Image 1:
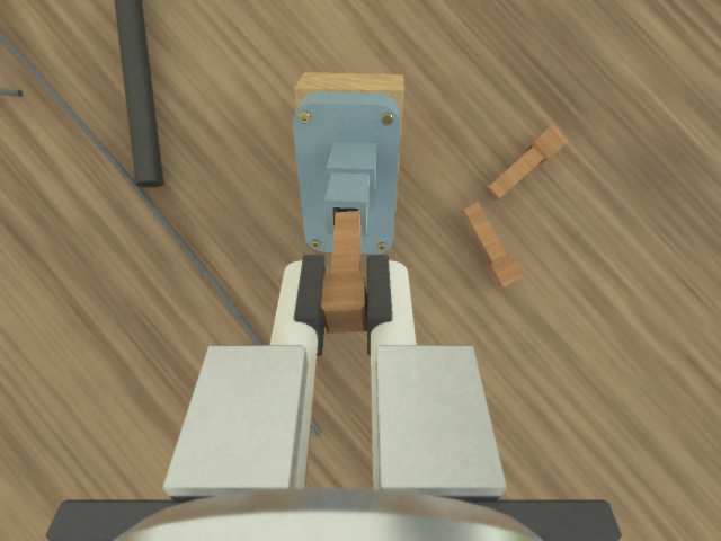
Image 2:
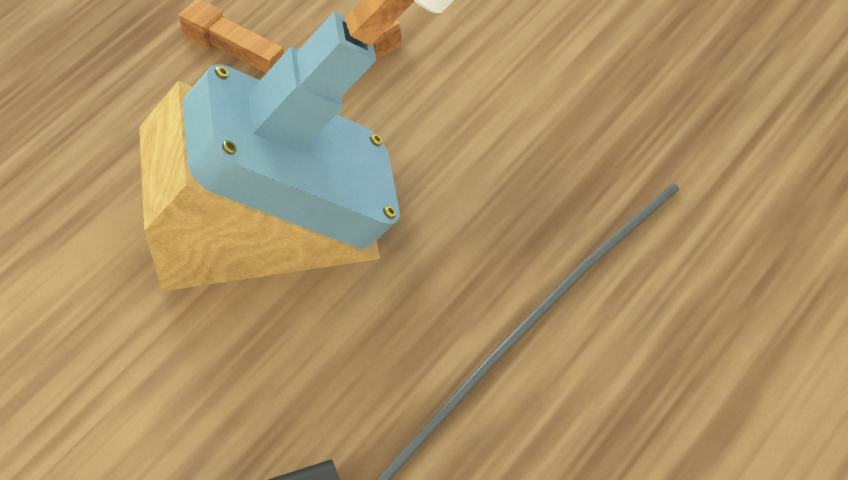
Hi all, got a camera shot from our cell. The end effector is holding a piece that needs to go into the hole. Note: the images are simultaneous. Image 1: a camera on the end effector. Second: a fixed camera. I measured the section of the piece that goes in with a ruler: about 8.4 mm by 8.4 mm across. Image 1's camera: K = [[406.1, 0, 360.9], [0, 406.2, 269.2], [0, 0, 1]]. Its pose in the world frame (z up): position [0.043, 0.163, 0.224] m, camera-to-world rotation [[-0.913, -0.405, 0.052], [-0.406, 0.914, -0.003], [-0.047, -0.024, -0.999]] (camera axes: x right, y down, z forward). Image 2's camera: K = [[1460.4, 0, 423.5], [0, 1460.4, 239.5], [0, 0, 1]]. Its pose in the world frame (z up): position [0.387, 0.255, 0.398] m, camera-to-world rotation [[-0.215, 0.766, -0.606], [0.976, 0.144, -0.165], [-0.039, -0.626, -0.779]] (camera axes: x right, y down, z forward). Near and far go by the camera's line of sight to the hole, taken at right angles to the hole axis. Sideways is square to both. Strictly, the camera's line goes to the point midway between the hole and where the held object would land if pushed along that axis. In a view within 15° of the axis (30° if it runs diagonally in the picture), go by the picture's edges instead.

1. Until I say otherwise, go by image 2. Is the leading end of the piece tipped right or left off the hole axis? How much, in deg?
Left, 1 degree

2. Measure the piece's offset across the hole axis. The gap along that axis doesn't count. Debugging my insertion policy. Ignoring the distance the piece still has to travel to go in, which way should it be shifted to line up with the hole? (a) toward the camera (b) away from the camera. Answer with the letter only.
a

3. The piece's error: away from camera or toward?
Away from the camera.

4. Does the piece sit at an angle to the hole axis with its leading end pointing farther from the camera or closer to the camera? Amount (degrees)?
Closer, 5 degrees

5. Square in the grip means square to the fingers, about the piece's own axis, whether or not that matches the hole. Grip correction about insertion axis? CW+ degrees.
+5°

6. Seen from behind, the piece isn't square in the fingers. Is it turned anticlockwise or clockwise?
anticlockwise

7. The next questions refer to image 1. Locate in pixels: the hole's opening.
(345, 218)

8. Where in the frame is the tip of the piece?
(348, 220)

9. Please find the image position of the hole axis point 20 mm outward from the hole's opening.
(340, 253)

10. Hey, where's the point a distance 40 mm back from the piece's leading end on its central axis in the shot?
(345, 306)

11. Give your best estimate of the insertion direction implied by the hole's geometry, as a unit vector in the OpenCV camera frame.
[0.06, -0.64, 0.76]

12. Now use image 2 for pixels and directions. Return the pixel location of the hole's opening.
(355, 35)

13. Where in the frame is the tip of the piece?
(356, 32)

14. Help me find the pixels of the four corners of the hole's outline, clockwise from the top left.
(341, 20), (364, 31), (368, 51), (345, 40)

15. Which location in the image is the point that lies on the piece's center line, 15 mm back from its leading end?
(387, 1)

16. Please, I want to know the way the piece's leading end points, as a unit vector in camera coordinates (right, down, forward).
[-0.66, 0.59, 0.46]

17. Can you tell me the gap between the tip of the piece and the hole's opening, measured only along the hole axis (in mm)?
0.6 mm

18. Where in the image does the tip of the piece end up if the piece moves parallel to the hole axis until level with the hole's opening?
(355, 34)

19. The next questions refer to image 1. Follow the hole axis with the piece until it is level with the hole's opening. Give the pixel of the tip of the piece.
(348, 219)
